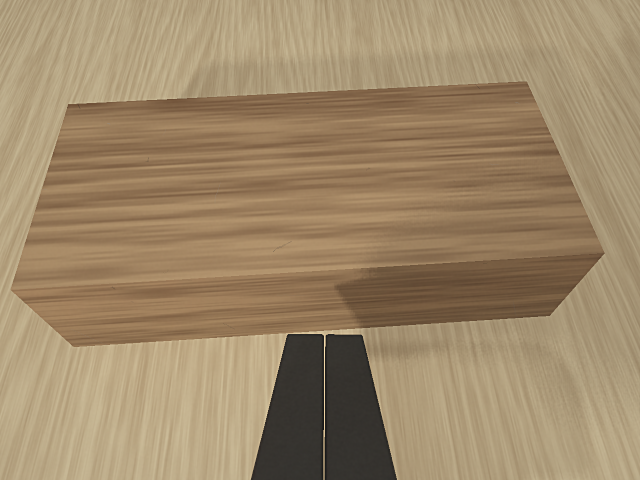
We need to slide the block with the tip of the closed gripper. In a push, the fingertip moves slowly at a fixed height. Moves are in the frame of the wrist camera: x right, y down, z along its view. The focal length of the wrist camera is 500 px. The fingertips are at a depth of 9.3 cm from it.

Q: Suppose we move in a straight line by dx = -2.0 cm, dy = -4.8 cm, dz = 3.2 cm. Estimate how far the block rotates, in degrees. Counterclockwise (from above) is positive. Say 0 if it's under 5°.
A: -25

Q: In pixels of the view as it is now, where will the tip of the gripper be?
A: (245, 158)

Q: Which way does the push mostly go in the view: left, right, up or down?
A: up

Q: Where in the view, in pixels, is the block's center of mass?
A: (308, 209)

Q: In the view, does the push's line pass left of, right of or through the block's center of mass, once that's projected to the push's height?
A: Left of it
